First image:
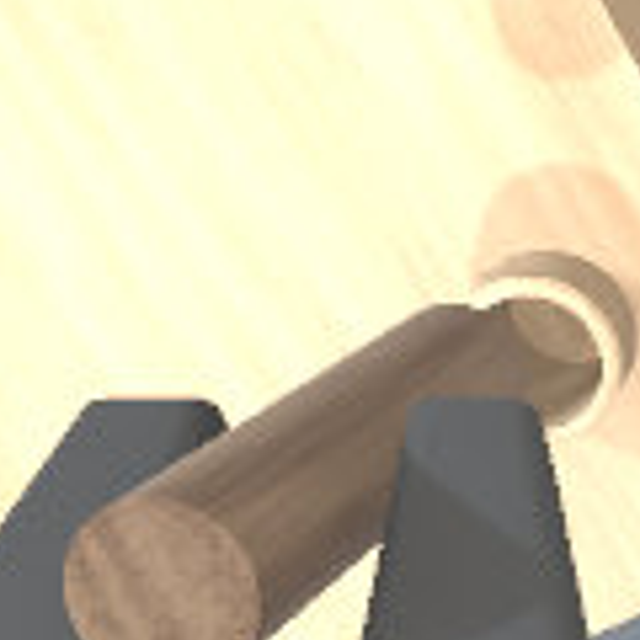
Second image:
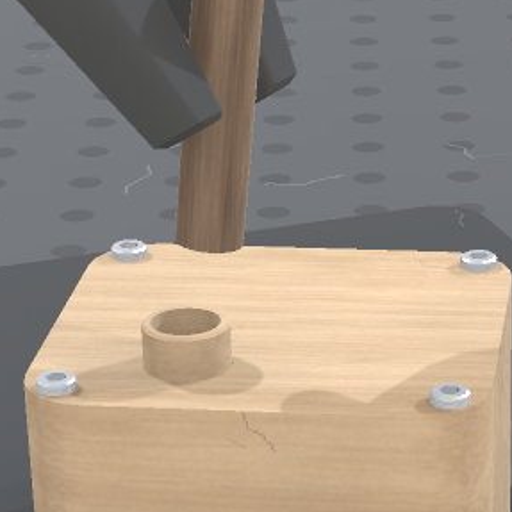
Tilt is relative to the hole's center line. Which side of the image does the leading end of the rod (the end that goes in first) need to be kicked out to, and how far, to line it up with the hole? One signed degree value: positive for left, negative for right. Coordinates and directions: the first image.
6°
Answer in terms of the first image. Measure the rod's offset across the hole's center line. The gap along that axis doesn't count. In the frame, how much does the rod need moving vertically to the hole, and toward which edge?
3 mm, toward the bottom edge
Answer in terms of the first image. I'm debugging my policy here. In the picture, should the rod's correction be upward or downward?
Downward
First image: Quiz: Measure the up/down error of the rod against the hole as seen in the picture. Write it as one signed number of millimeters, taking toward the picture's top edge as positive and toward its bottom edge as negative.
+3 mm
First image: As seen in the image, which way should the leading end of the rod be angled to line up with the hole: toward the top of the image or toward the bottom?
top
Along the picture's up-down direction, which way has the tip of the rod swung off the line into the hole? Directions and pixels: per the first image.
Downward
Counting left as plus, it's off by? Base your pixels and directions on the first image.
2 mm
